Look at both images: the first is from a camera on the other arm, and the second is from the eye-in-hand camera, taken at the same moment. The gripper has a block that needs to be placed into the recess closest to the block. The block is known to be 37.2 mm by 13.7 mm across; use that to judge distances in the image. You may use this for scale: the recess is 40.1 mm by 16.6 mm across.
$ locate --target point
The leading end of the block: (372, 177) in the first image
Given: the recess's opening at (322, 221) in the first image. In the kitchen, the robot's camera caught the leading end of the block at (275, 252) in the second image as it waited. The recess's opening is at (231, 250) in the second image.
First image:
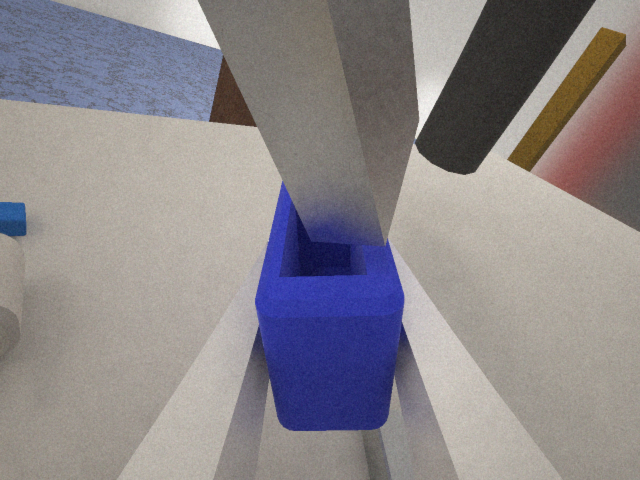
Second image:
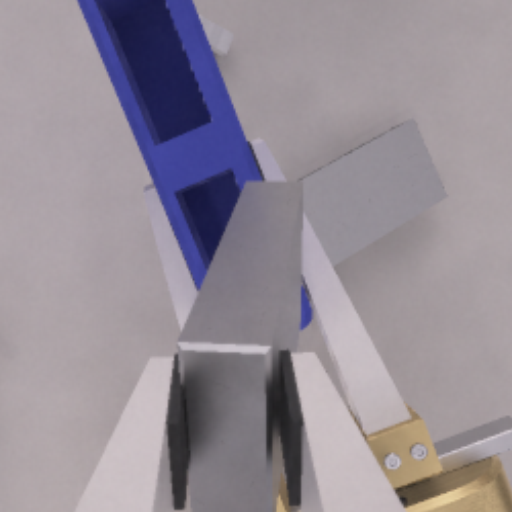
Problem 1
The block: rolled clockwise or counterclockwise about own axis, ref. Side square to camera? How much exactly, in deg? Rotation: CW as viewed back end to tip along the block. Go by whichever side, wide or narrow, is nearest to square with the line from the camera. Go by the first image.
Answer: clockwise, 21 degrees
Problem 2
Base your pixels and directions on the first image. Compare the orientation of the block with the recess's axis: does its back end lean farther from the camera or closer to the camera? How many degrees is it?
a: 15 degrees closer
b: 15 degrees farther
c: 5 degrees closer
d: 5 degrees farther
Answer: a
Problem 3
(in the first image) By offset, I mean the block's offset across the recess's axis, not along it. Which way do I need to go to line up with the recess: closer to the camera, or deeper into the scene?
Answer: Deeper into the scene.
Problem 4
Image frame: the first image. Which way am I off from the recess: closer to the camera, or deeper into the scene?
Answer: Closer to the camera.
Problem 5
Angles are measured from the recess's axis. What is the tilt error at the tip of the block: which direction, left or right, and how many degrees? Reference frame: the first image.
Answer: Right, 14°
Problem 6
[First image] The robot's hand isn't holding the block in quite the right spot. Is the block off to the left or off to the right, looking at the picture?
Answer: It's off to the right.
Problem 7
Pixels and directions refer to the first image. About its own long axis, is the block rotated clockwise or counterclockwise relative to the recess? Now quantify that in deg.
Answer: clockwise, 21 degrees
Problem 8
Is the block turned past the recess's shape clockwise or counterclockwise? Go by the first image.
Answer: clockwise
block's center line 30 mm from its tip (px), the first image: (335, 15)
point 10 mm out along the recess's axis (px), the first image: (321, 182)
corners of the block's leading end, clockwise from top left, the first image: (365, 129), (415, 125), (382, 245), (318, 241)
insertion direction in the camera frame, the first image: [0.04, 0.83, 0.56]
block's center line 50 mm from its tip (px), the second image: (251, 351)
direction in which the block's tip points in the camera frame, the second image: [0.15, -0.50, 0.85]
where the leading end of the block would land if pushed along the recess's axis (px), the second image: (272, 248)
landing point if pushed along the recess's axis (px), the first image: (369, 228)
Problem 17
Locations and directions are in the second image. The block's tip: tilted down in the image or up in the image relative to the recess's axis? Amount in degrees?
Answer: up, 18 degrees
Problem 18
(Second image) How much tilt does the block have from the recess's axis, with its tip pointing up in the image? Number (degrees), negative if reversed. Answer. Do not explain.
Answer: 18
